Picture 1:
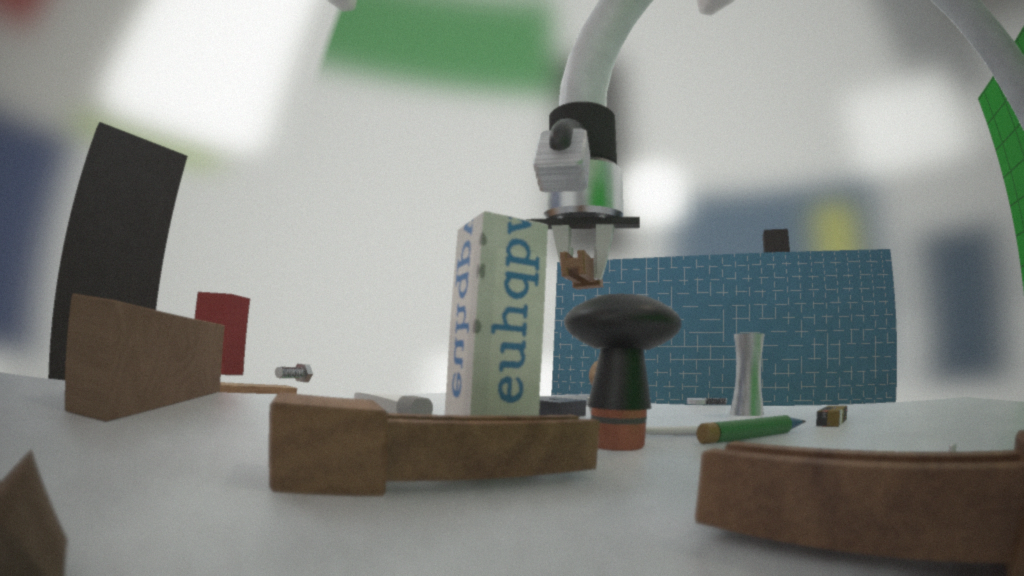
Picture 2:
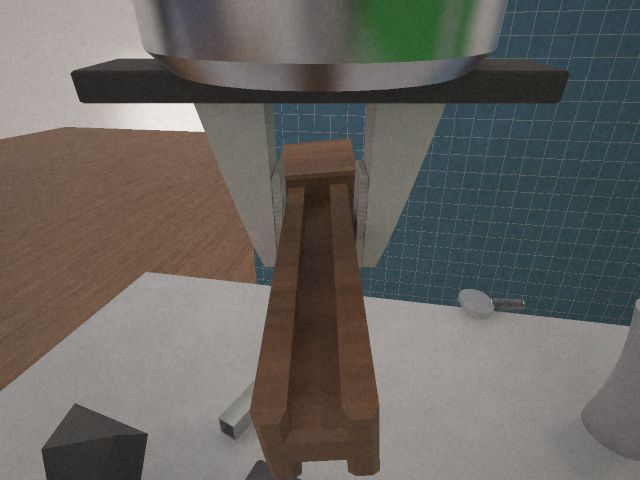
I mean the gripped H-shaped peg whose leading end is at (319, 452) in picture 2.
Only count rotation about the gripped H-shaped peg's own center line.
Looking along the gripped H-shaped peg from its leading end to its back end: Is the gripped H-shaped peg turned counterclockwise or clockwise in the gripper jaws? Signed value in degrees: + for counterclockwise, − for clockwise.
5

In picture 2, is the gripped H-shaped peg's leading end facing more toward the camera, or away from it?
Toward

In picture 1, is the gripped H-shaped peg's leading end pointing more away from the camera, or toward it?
Toward
